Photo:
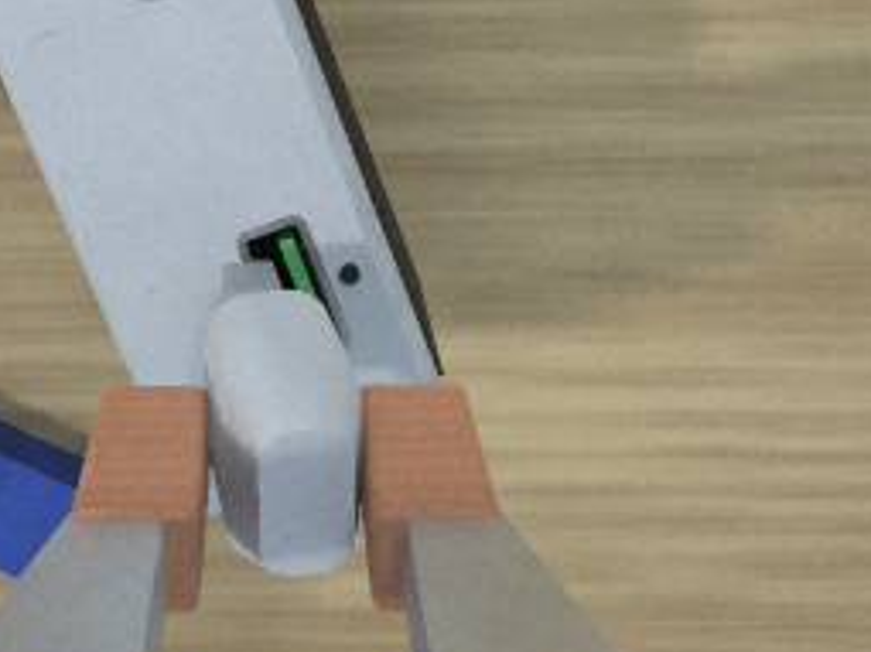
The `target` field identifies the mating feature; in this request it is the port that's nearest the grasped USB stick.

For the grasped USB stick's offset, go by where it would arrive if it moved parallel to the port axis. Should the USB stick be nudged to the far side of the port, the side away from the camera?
No

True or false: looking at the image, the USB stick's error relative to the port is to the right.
False

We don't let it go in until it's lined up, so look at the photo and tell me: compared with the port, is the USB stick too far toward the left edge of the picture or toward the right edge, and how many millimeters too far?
Toward the left edge, 4 mm

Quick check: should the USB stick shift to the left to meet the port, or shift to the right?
It should shift to the right.

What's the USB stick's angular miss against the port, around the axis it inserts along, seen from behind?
20 degrees clockwise

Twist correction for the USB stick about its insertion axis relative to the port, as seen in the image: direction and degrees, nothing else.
counterclockwise 20°

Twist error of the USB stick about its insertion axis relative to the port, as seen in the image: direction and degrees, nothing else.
clockwise 20°

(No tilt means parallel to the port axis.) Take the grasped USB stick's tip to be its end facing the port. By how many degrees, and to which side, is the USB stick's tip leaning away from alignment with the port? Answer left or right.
9 degrees, left

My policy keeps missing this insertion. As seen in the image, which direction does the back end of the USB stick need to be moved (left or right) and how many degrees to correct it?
Left, 9 degrees

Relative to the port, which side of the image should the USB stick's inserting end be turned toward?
Right
